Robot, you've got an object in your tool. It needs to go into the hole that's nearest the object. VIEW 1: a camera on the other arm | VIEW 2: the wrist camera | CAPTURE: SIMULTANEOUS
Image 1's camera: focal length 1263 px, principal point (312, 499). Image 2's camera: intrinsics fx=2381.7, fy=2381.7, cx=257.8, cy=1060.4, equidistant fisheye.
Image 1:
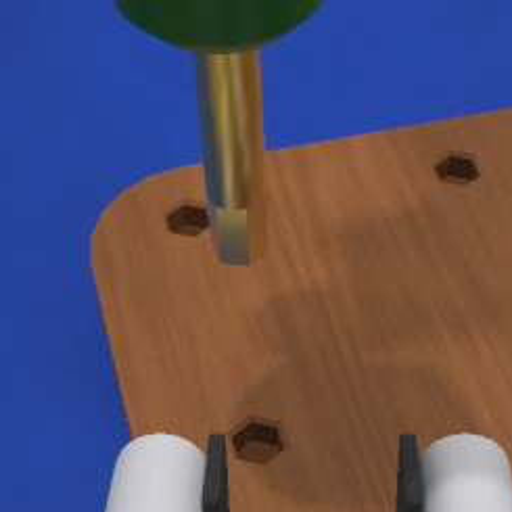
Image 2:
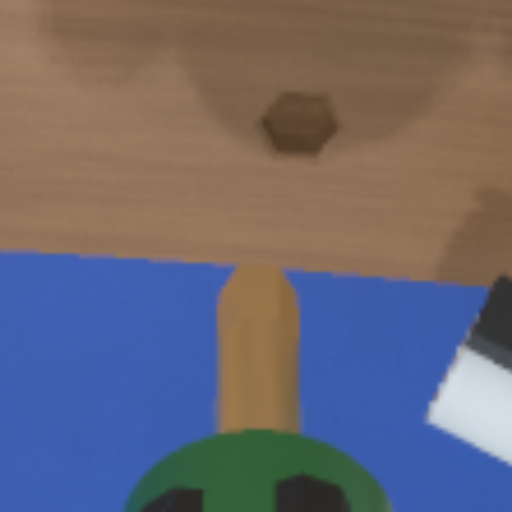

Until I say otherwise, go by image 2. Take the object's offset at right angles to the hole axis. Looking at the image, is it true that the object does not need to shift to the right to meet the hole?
No
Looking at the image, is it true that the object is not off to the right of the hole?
Yes
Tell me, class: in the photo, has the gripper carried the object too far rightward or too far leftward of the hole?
It has carried it too far leftward.
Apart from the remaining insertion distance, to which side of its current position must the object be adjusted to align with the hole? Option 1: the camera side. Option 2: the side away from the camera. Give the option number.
2
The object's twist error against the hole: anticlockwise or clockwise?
The twist error is anticlockwise.
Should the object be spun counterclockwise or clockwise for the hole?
Clockwise
